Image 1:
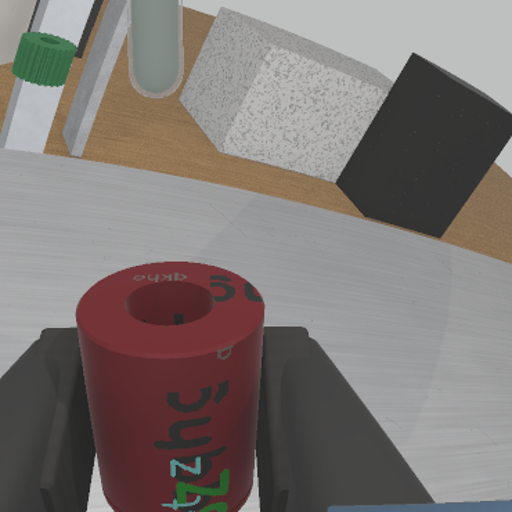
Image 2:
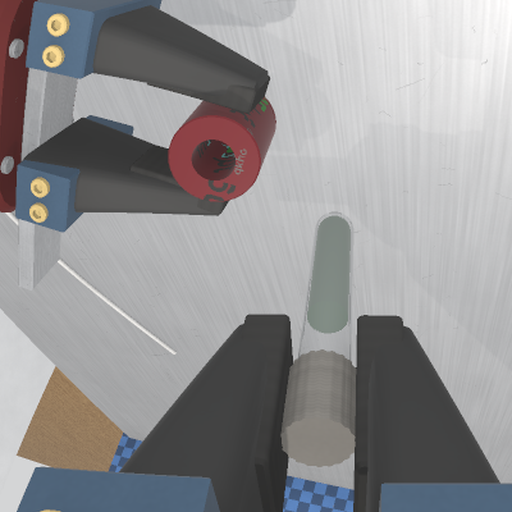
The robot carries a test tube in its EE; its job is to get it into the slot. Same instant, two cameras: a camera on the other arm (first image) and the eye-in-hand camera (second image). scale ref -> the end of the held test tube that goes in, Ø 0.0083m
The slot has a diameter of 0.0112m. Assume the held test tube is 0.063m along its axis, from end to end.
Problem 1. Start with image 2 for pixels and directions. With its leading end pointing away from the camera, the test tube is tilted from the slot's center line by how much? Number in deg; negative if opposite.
0
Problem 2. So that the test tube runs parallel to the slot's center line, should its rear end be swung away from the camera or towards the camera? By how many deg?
0 degrees
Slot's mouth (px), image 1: [169, 301]
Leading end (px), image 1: [156, 97]
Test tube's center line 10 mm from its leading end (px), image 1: [155, 35]
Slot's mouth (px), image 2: [213, 160]
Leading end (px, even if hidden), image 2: [335, 222]
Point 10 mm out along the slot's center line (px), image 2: [204, 176]
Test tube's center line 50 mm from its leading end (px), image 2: [323, 377]
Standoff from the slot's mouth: 19.5 mm
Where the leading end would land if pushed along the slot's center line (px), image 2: [337, 186]
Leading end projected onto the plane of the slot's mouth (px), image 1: [160, 209]
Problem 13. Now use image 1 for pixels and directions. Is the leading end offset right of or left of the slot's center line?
Left
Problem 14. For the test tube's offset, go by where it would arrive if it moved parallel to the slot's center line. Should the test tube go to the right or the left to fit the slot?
It should go to the right.
